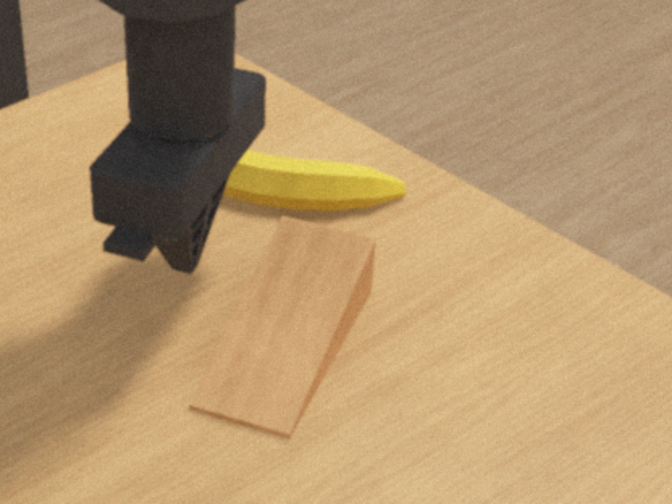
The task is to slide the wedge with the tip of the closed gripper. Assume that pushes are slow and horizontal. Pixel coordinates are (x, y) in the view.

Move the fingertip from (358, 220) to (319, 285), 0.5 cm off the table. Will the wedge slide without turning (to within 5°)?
Yes
